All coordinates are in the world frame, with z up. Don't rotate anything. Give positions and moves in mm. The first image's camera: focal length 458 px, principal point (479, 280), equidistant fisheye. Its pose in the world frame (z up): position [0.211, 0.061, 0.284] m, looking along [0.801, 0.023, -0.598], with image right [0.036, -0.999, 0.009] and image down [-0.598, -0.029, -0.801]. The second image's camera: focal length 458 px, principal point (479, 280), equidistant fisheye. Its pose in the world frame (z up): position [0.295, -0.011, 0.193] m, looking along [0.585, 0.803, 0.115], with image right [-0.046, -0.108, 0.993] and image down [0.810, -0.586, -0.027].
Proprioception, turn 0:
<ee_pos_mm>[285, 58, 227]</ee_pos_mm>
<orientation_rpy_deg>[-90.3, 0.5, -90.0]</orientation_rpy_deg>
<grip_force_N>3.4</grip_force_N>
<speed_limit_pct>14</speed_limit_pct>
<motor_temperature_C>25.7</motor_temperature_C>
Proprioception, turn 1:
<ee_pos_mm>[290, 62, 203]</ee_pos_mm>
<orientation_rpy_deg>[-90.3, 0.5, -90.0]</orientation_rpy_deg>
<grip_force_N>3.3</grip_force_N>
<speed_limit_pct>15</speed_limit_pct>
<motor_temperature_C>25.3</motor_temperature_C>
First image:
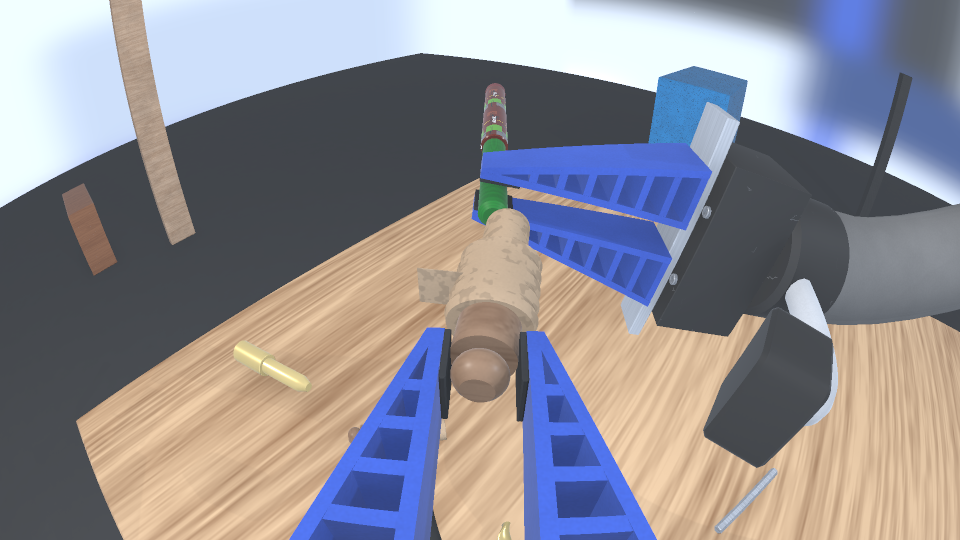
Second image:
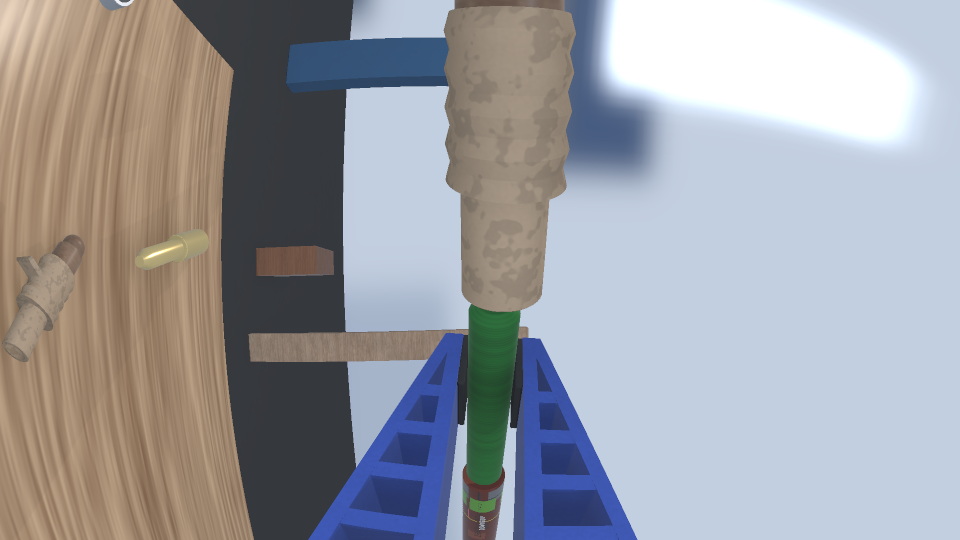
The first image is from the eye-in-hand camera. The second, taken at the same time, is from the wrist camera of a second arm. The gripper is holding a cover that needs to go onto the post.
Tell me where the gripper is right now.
[290, 62, 203]
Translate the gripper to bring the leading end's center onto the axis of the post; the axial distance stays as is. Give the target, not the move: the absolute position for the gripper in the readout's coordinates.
[290, 67, 203]
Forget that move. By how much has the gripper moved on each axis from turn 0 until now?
[5, 4, -24]
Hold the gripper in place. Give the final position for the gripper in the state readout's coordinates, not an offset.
[290, 62, 203]
